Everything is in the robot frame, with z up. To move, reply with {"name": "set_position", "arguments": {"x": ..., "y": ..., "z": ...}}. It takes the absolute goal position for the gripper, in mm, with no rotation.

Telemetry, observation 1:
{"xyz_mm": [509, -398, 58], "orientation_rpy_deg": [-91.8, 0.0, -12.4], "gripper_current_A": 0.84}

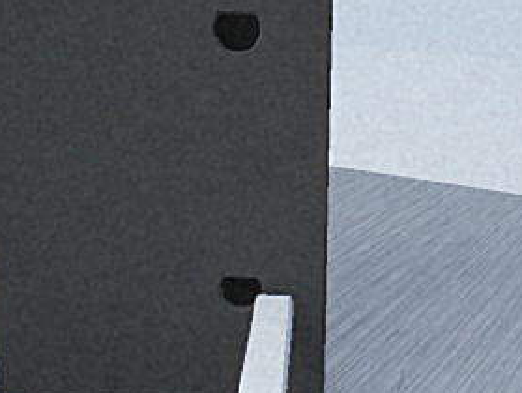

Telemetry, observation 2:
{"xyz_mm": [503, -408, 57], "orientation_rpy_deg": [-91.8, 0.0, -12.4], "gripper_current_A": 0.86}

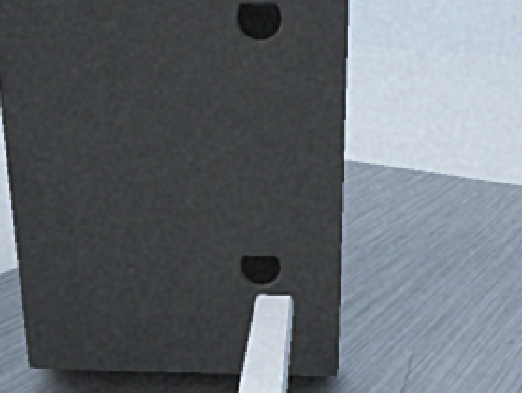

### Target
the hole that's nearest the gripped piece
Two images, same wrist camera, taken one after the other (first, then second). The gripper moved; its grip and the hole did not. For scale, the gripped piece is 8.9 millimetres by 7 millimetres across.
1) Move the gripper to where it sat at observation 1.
{"name": "set_position", "arguments": {"x": 509, "y": -398, "z": 58}}

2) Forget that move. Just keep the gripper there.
{"name": "set_position", "arguments": {"x": 503, "y": -408, "z": 57}}
